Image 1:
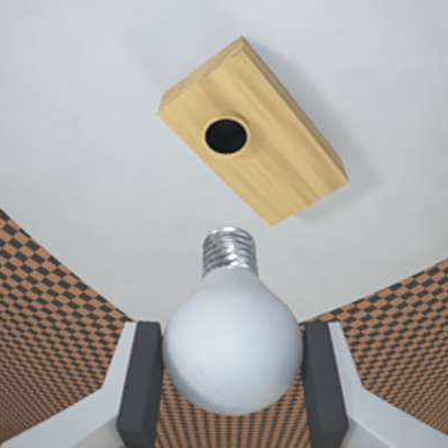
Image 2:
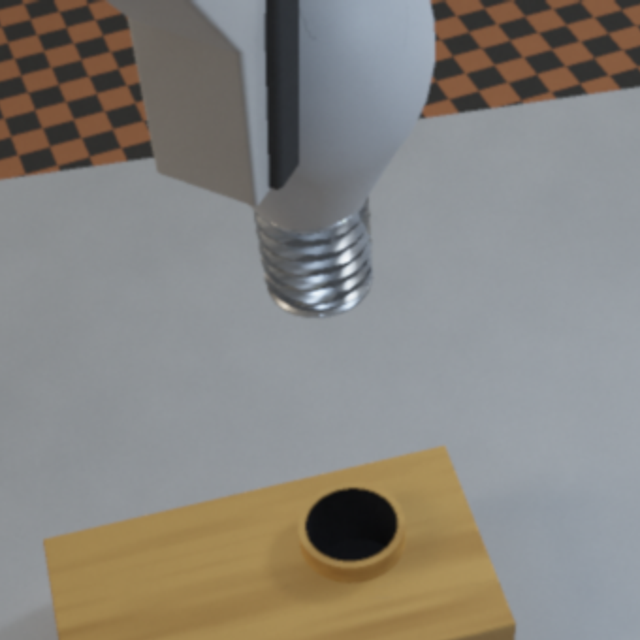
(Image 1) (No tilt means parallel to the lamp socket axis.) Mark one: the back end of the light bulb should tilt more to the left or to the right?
left
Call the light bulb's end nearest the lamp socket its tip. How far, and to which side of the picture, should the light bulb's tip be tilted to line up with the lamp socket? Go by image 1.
2° to the right
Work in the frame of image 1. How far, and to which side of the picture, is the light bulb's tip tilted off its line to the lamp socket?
2° to the left
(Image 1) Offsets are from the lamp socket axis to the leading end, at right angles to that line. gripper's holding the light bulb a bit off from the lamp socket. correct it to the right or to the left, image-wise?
to the left
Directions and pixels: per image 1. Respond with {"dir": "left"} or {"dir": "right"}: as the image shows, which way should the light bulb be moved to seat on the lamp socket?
{"dir": "left"}
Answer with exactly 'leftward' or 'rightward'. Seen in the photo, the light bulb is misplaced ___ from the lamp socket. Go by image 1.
rightward
